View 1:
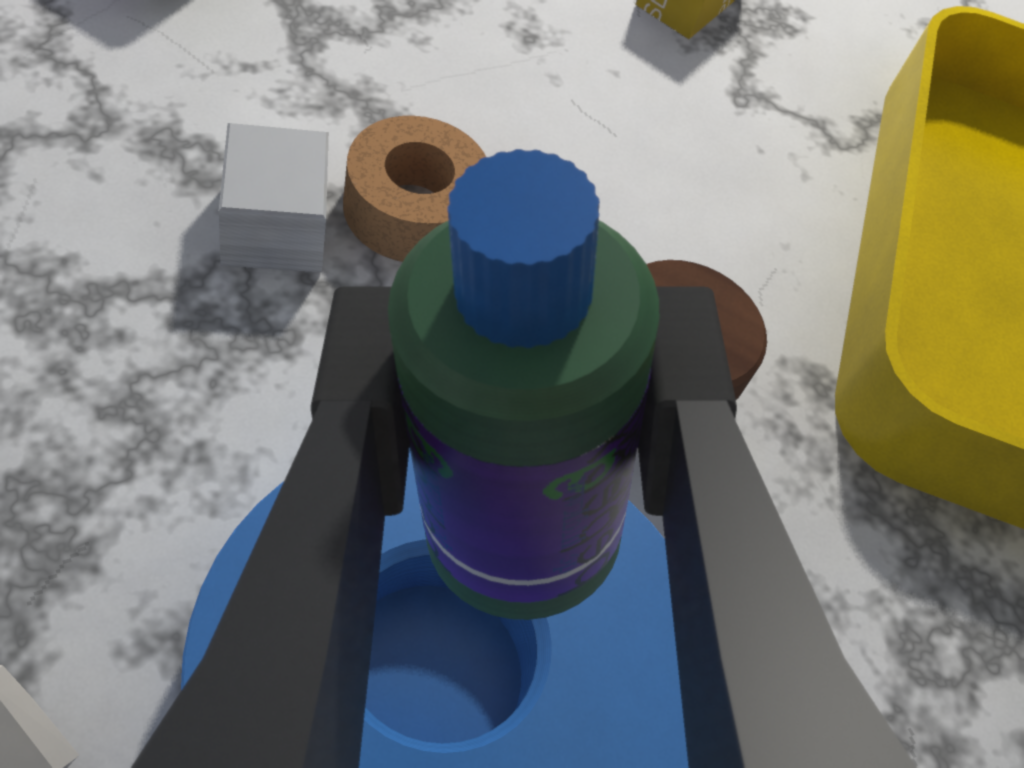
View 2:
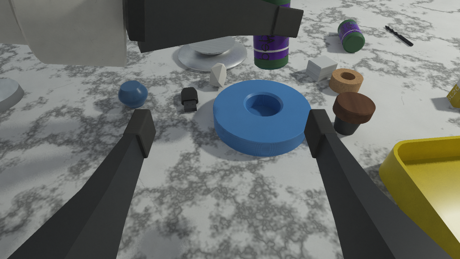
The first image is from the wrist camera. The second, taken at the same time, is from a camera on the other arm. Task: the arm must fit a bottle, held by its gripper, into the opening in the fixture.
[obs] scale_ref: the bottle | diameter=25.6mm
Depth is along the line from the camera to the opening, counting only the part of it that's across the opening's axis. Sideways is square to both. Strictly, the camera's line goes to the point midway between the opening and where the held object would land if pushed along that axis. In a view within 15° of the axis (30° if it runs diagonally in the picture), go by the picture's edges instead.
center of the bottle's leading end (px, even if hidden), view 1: (523, 532)
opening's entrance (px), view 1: (443, 640)
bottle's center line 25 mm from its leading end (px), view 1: (523, 439)
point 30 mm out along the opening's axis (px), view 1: (472, 564)
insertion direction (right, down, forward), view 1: [-0.20, 0.54, 0.82]
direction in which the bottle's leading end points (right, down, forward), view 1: [0.00, 0.54, 0.84]
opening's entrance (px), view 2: (263, 103)
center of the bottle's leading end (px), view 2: (271, 64)
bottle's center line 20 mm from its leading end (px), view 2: (270, 37)
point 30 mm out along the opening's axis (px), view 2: (266, 74)
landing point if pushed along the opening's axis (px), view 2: (265, 106)
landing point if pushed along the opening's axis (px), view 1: (473, 643)
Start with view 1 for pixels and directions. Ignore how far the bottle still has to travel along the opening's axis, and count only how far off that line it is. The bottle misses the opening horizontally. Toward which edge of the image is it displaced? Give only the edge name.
right
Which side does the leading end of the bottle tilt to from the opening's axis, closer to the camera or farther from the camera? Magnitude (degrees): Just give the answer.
5 degrees farther
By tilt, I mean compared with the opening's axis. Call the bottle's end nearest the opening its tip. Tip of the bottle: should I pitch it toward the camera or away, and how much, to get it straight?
Toward, 5°
